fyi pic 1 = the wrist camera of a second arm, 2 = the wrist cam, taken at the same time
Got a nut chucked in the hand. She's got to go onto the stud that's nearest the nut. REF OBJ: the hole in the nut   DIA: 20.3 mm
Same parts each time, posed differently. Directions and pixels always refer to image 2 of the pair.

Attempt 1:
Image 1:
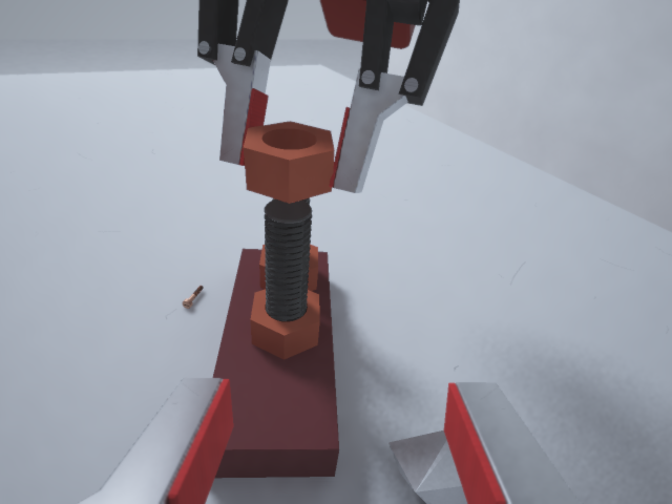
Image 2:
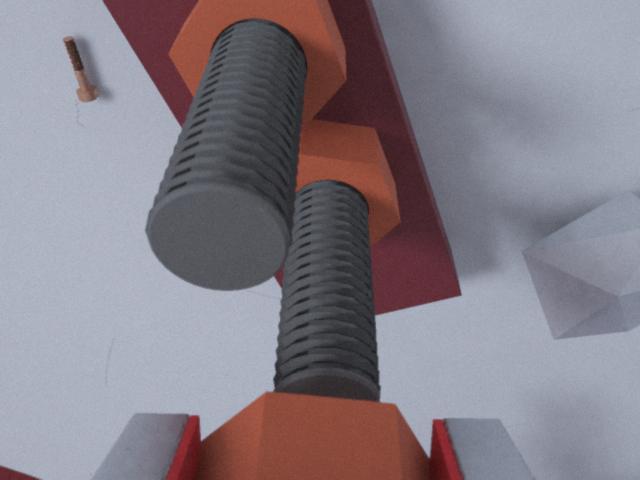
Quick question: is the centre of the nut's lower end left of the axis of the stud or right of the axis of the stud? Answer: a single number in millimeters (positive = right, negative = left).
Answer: -1.4
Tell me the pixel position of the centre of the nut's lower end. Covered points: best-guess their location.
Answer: [317, 449]
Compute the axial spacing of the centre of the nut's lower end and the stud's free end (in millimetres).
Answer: 10.5 mm

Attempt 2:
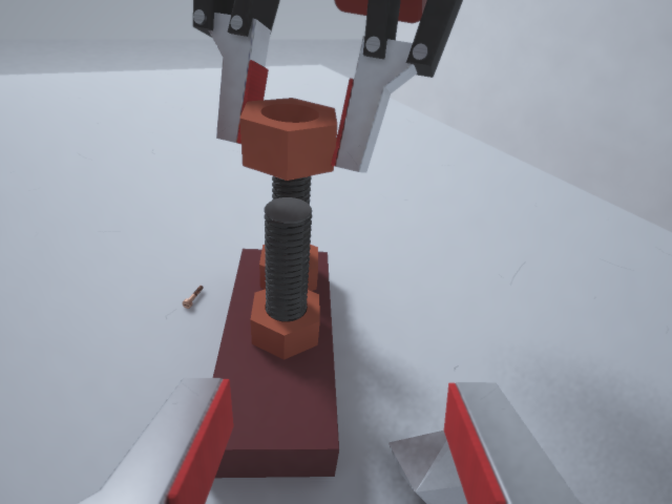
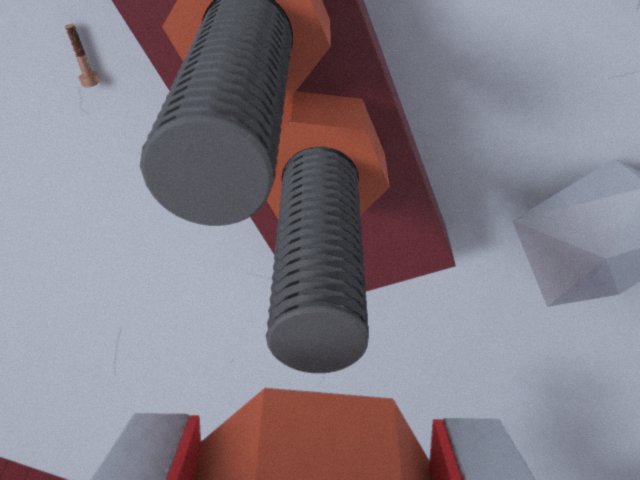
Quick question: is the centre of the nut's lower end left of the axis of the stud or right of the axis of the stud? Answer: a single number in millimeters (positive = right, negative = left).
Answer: 0.0
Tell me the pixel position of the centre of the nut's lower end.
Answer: [316, 449]
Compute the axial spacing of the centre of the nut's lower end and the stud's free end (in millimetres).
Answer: 21.2 mm
